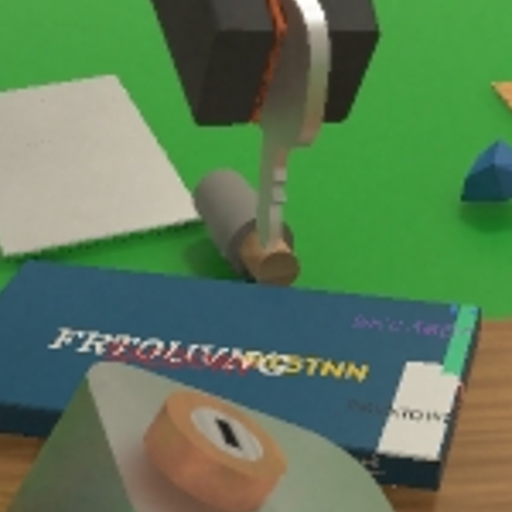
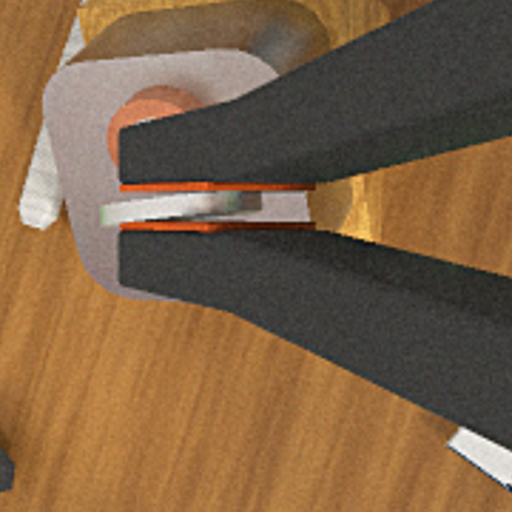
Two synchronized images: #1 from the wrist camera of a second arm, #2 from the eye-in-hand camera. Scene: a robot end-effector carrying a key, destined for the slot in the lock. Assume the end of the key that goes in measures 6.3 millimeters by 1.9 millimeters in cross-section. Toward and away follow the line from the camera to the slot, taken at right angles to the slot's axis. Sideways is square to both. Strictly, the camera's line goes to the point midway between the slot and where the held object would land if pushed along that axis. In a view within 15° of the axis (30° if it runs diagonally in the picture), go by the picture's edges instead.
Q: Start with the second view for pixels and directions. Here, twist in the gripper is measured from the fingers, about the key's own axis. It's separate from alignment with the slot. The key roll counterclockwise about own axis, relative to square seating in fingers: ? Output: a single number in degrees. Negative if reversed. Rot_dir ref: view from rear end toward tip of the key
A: 6.7
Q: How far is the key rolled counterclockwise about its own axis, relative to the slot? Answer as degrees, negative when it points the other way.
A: 6.7
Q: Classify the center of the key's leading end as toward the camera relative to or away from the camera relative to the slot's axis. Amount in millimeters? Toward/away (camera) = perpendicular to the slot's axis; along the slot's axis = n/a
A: 14.3 mm toward
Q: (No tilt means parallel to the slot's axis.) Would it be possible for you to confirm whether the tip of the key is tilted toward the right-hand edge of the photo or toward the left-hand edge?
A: It is tilted toward the right-hand edge.
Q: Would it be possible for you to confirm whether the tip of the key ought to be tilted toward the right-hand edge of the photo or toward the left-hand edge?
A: It ought to be tilted toward the left-hand edge.
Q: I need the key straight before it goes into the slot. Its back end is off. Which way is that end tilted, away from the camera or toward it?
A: Toward the camera.
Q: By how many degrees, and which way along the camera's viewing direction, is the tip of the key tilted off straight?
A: 21.4° away from the camera
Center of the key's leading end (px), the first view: (267, 247)
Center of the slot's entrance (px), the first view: (227, 433)
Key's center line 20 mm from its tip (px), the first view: (278, 127)
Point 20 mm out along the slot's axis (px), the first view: (298, 325)
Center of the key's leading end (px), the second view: (248, 208)
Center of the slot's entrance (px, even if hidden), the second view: (155, 146)
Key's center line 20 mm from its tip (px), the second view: (204, 208)
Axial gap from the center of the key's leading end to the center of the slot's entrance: 21.2 mm
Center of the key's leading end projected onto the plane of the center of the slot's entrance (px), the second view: (283, 155)
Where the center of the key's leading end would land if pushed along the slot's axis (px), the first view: (200, 353)
